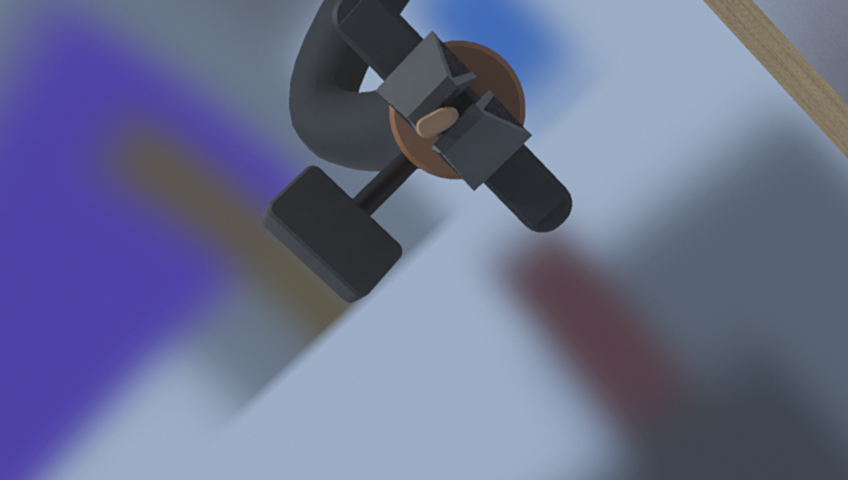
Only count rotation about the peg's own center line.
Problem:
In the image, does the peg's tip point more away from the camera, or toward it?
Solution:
Toward
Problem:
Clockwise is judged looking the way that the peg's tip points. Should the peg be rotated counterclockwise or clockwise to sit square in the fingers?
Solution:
Clockwise
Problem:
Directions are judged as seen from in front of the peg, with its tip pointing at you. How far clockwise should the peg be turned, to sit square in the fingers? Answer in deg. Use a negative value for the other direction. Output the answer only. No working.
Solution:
-17
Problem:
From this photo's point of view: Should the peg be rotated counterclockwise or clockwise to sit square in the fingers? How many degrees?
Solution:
17° counterclockwise
